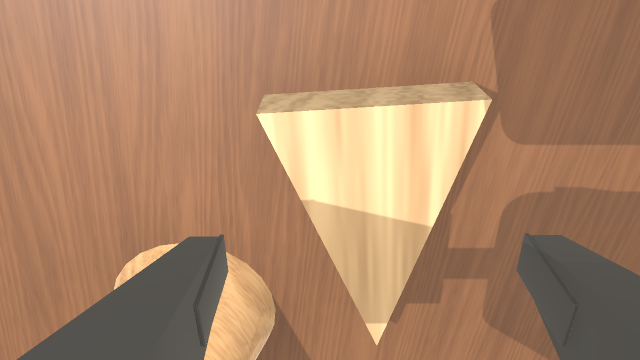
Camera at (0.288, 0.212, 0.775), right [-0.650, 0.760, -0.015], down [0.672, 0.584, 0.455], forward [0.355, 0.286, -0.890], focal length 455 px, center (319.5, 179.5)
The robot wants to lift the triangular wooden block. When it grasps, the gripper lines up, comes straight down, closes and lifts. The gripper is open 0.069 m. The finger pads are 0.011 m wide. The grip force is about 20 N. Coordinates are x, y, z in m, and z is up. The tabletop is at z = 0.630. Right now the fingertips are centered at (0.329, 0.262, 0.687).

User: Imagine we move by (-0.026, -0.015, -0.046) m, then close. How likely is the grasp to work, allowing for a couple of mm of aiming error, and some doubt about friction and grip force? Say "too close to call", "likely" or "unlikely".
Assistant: too close to call
